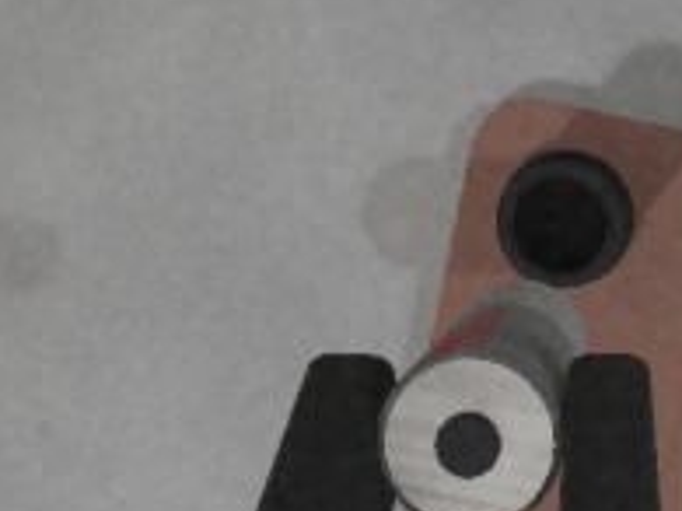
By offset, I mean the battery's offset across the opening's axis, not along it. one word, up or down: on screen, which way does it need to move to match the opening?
up

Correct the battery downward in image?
No

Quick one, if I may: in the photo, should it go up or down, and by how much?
Up, 9 mm
